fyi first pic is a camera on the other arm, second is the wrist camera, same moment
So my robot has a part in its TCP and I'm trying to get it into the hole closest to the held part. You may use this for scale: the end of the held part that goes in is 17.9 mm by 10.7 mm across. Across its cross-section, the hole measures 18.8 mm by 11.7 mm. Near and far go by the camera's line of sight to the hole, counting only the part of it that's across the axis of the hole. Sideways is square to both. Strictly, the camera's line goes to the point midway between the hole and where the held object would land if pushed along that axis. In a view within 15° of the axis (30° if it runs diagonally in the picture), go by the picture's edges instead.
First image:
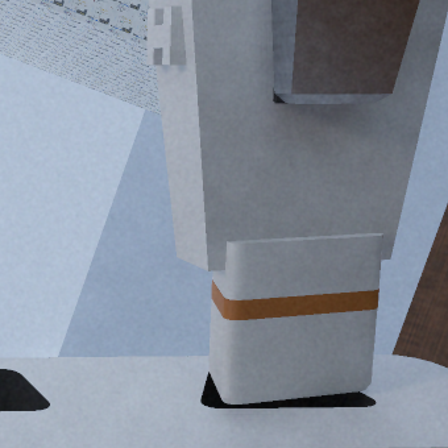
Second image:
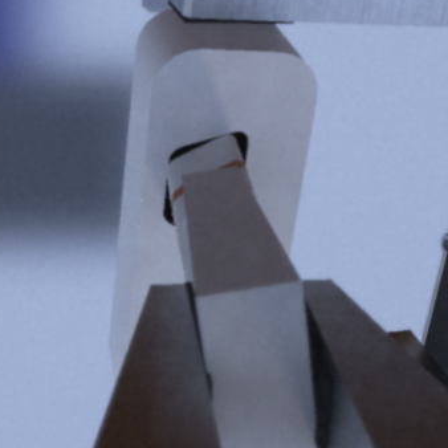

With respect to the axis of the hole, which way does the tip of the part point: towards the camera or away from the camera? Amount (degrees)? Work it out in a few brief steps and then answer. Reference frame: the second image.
If it were straight, the part would be seen about 31° from end-on
It's seen about 30° from end-on
Its tail end leans 31 - 30 = 1° towards the camera, so its tip points away from the camera
Answer: 1° away
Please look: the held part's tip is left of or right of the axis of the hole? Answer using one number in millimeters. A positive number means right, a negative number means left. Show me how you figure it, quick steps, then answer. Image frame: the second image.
Tip at (205, 189), hole at (204, 187)
Gap along the axis ≈ 0.5 mm
Pushed straight in, it lands at (204, 188)
Its miss has a component of 0.2 px right
Scale that way ≈ 6.66 px/mm
Offset = 0.2 / 6.66 = 0.0 mm
Answer: 0.0
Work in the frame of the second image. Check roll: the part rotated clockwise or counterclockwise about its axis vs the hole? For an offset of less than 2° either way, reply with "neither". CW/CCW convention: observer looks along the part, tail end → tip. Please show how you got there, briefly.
Across its tip, its midline runs from (171, 195) to (239, 184)
Matched to the hole, that would run from (171, 187) to (238, 191)
So it's rolled about 14° counterclockwise
Answer: counterclockwise
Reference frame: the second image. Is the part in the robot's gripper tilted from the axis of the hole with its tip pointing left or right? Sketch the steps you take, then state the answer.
Tip at (205, 189)
30 mm back along its center line: (237, 310)
If it were straight, that would be at (252, 310)
The difference has a component of 14.0 px left
At about 8.33 px/mm, that's 14.0 / 8.33 = 1.7 mm
Its tail end leans asin(1.7 / 30) = 3° that way, so its tip points right
Answer: right
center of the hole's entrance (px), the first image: (276, 386)
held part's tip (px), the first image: (275, 382)
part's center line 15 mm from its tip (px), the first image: (283, 249)
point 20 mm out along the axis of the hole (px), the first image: (291, 209)
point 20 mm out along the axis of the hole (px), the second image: (232, 260)
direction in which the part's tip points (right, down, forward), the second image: [-0.05, -0.38, 0.92]
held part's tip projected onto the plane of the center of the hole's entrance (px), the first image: (275, 386)
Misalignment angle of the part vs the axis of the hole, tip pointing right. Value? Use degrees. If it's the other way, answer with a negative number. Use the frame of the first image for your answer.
1
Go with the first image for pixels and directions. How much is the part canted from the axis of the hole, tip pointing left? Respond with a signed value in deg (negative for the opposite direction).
-1
